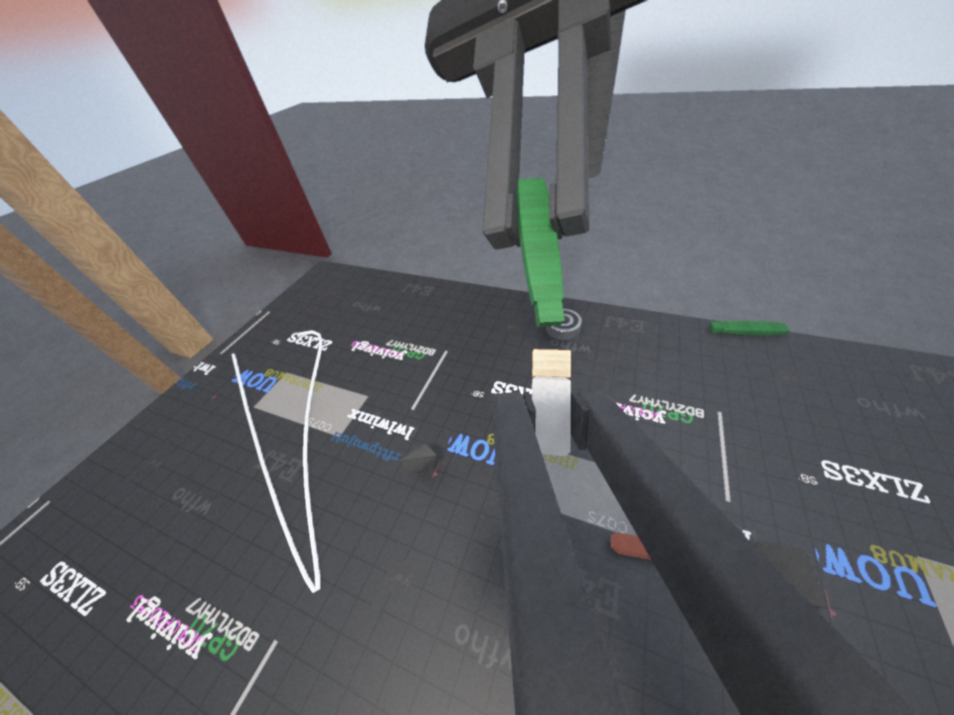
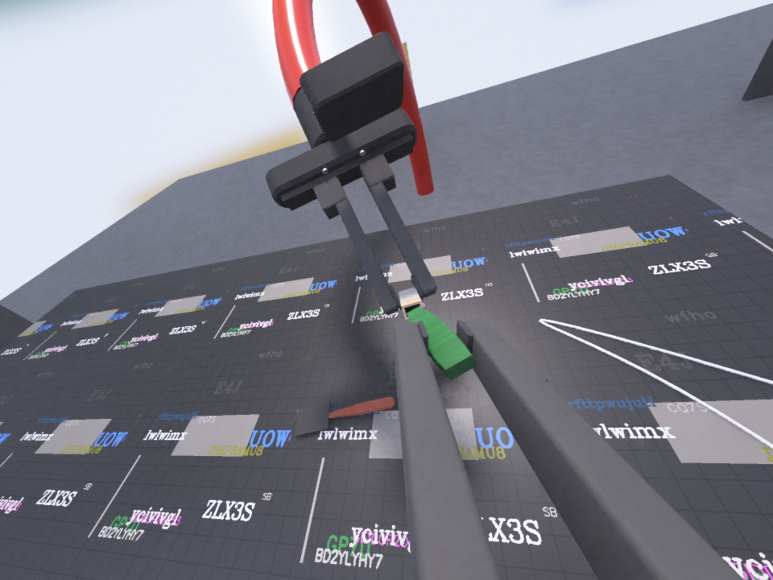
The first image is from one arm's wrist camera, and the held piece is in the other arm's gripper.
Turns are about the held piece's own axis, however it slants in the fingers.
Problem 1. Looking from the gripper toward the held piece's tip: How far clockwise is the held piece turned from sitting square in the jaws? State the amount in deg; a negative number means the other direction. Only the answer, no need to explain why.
-27

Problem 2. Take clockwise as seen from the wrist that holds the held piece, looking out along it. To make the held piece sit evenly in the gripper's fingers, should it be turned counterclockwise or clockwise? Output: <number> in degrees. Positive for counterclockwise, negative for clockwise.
-27

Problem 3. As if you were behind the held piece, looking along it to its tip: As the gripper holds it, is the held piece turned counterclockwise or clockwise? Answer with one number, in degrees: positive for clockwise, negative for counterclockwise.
-27
